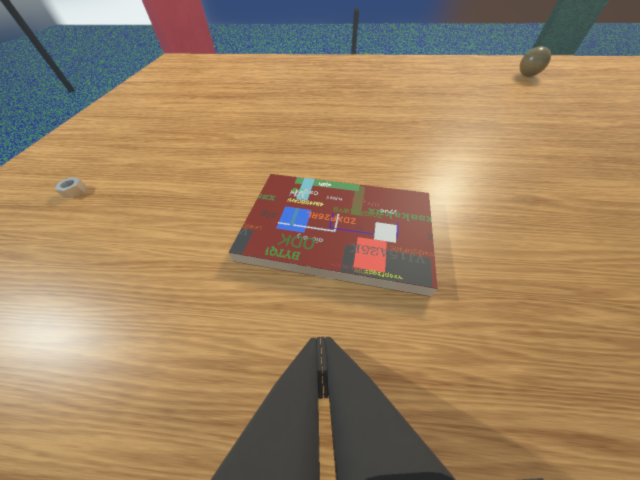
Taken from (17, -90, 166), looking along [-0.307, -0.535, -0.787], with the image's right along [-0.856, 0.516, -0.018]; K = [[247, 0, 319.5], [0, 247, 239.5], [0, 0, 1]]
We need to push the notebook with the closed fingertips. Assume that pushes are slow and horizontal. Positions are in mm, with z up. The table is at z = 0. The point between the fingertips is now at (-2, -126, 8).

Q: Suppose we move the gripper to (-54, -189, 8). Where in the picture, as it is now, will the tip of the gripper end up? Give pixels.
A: (335, 241)

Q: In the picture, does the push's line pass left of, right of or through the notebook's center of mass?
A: Through it

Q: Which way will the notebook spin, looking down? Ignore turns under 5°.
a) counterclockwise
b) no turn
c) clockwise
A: b
